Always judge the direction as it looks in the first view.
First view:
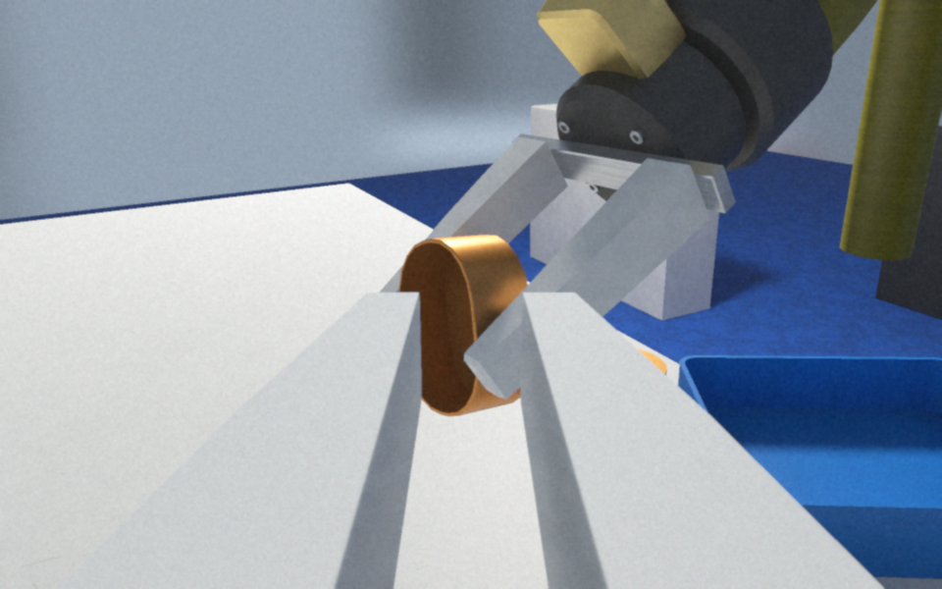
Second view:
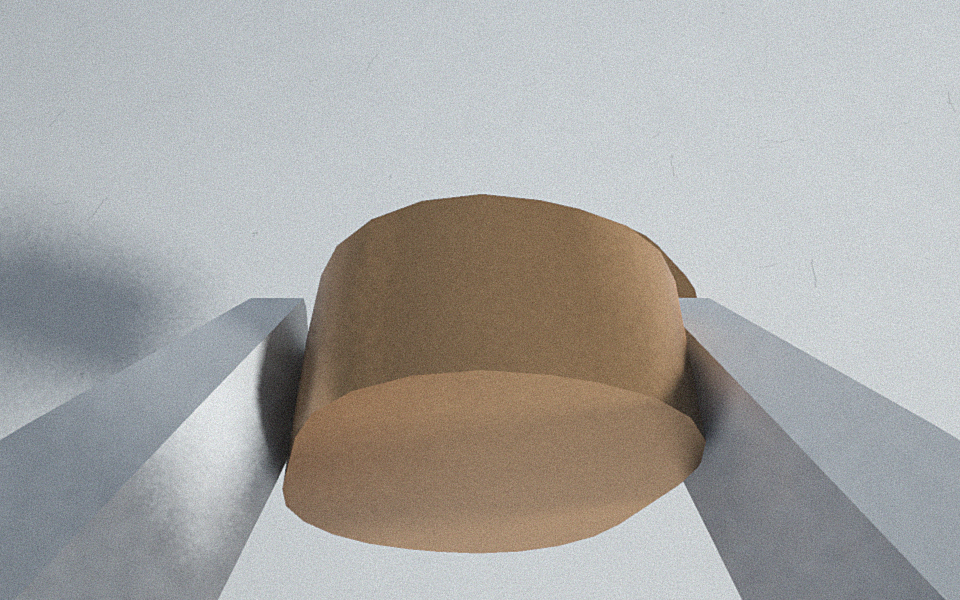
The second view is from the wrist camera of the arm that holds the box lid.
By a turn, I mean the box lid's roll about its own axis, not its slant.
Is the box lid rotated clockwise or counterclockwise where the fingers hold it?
counterclockwise
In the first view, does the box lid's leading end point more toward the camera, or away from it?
toward
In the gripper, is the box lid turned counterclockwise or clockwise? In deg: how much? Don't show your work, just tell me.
18° counterclockwise
